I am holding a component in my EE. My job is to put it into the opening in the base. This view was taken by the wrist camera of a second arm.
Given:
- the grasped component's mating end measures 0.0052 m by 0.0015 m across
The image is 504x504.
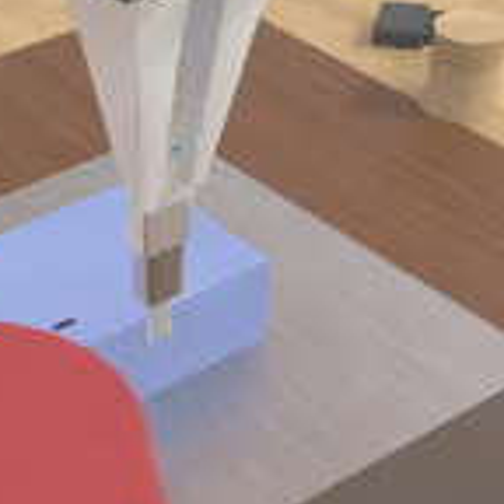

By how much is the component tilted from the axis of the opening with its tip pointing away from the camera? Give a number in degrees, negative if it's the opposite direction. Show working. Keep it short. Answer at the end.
Tip at (157, 336)
30 mm back along its center line: (159, 210)
If it were straight, that would be at (159, 210)
The difference has a component of 0.0 px further from the camera
At about 3.04 px/mm, that's 0.0 / 3.04 = 0.0 mm
Its tail end leans asin(0.0 / 30) = 0° that way
Answer: 0
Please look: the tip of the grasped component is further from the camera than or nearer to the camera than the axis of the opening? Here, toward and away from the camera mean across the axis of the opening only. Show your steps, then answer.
Tip at (157, 336), opening at (63, 324)
Gap along the axis ≈ 10.8 mm
Pushed straight in, it lands at (157, 378)
Its miss has a component of 55.0 px nearer to the camera
Scale that way ≈ 3.07 px/mm
Offset = 55.0 / 3.07 = 17.9 mm
Answer: nearer
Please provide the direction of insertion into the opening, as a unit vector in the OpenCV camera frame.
[0.10, 0.79, 0.60]
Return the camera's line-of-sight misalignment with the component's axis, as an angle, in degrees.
51 deg
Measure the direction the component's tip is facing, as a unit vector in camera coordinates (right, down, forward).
[0.10, 0.79, 0.60]
